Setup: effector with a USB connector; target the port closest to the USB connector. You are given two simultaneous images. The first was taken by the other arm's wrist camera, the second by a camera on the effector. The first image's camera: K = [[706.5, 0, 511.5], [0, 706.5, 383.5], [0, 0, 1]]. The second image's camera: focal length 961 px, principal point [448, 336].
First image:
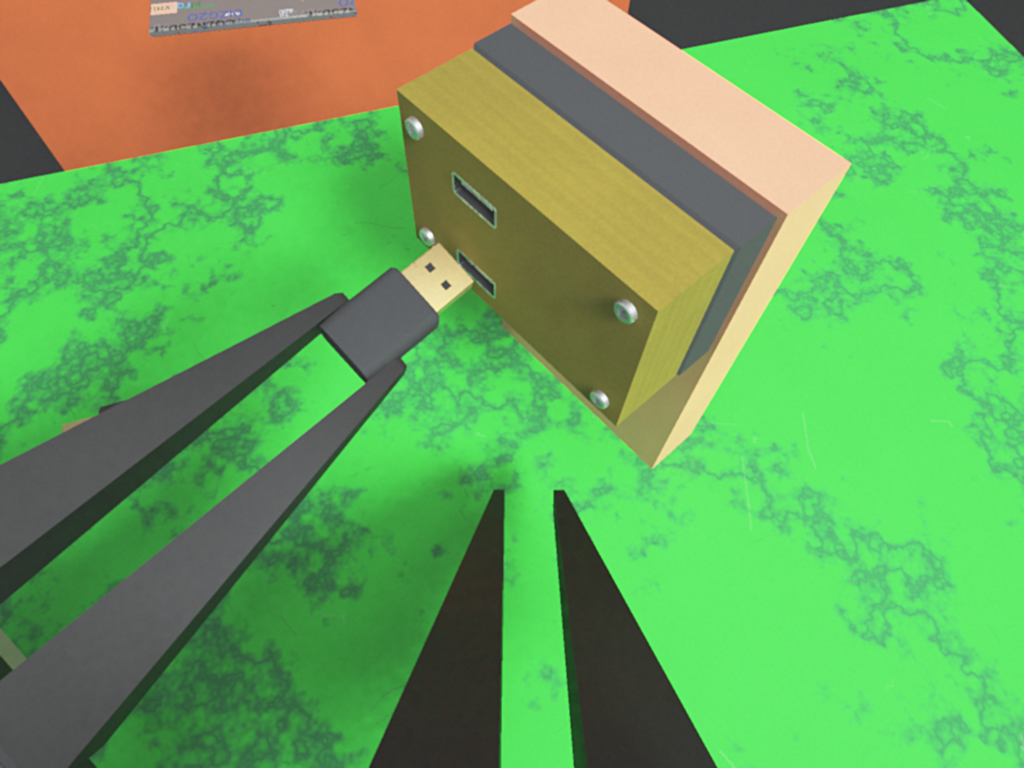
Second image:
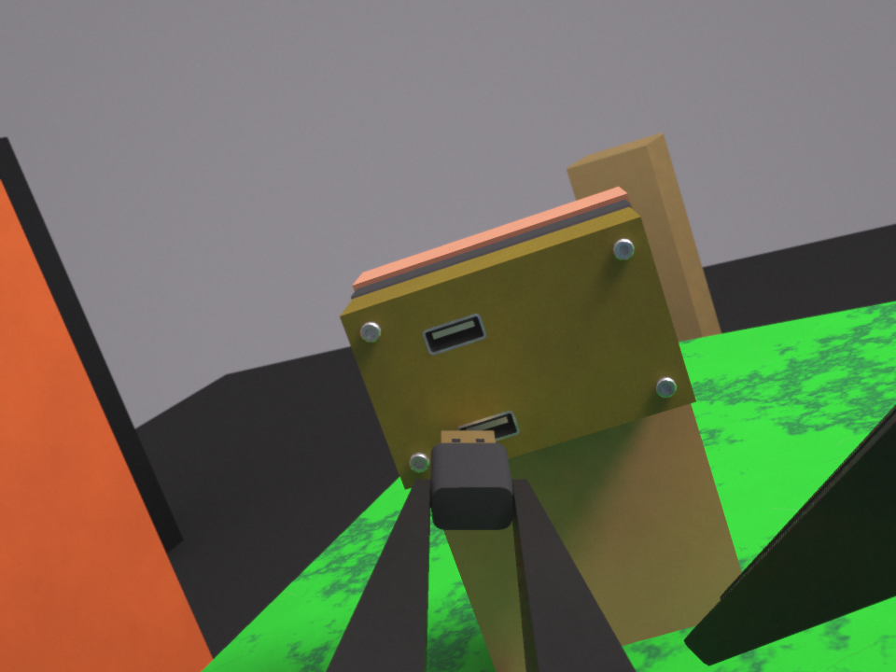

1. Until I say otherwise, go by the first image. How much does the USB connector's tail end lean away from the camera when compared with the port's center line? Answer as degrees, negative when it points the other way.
+3
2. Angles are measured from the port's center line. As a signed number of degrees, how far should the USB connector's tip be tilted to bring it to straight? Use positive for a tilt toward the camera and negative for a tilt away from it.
-3°
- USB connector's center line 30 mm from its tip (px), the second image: [471, 501]
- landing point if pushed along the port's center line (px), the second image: [467, 436]
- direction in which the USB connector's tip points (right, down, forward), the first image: [0.71, -0.64, 0.28]
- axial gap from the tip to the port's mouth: 2 mm
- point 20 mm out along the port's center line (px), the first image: [406, 321]
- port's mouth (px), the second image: [488, 430]
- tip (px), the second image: [467, 439]
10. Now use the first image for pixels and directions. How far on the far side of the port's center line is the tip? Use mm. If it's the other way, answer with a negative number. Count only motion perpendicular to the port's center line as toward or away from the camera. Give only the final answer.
+3
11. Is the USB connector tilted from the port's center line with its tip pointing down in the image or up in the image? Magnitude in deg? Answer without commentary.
up, 5°
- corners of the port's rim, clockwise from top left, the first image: [458, 250], [494, 283], [493, 296], [458, 264]
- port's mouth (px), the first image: [476, 273]
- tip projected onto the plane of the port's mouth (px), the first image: [462, 260]
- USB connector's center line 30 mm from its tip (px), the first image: [353, 347]
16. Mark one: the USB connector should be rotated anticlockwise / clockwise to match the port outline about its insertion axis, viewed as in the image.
anticlockwise
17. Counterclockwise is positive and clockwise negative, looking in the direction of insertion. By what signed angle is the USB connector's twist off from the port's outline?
-19°
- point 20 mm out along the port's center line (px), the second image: [486, 462]
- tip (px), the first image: [455, 264]
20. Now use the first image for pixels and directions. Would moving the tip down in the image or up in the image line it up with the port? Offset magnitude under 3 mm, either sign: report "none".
down
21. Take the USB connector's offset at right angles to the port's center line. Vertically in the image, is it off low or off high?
High
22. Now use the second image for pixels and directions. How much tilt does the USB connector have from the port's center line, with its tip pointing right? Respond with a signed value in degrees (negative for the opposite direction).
-4
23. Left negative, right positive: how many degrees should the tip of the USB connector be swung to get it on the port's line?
4°
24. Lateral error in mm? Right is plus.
-5 mm
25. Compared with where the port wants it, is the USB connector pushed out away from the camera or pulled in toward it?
Pushed out
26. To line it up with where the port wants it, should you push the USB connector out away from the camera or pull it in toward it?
Pull in
